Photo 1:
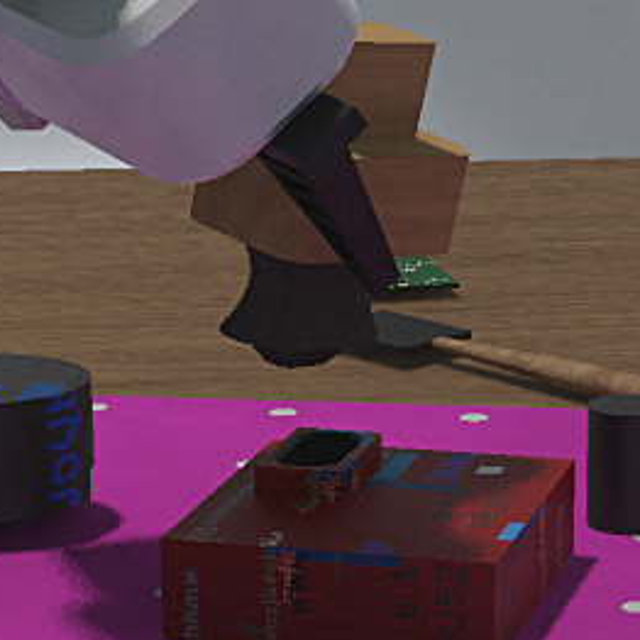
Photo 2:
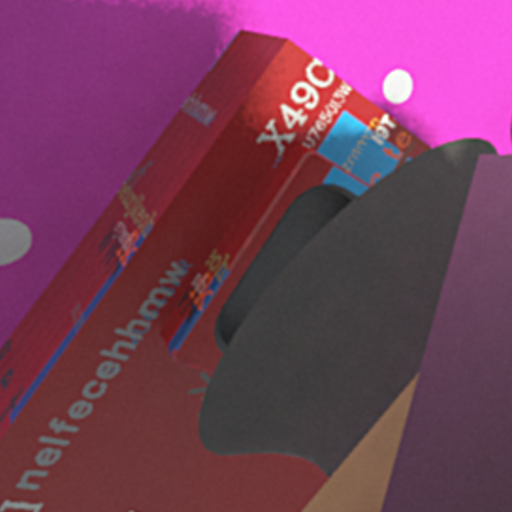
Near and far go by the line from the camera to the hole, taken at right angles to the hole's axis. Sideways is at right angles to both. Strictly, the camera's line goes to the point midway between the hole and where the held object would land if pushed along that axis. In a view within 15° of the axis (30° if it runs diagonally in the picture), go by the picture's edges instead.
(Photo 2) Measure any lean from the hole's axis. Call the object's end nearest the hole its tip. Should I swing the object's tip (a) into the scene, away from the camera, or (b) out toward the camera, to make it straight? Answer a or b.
a
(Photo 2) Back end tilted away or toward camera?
away
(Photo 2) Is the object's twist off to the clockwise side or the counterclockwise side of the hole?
clockwise
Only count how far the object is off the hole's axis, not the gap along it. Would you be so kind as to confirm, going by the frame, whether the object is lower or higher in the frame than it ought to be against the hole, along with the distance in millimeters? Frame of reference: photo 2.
Higher, 6.3 mm
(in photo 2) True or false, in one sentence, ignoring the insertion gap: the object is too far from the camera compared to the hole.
False, it is not too far from the camera.
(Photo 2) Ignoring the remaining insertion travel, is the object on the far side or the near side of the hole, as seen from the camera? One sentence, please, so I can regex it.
It is on the near side.
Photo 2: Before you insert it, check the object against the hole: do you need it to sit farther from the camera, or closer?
Farther
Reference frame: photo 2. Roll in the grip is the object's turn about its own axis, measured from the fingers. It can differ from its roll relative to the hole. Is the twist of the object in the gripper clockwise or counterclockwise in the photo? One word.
counterclockwise
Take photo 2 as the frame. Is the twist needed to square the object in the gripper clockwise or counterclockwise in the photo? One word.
clockwise
